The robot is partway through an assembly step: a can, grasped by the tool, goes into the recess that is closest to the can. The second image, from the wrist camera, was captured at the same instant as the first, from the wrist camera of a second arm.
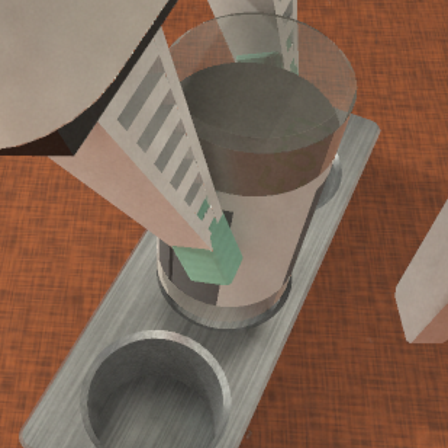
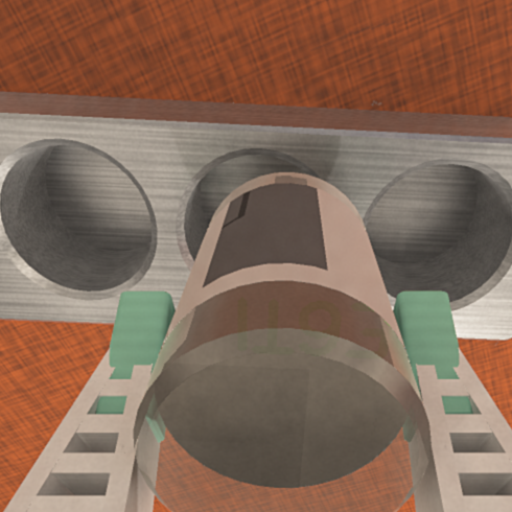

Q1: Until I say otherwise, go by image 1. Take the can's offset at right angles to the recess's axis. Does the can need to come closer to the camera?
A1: No.

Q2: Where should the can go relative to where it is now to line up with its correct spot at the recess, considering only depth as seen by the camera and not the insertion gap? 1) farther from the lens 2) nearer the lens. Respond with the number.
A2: 1

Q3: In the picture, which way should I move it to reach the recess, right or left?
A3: right

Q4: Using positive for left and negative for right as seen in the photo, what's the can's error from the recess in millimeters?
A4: +0.8 mm

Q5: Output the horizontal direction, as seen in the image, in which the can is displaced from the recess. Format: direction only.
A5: left
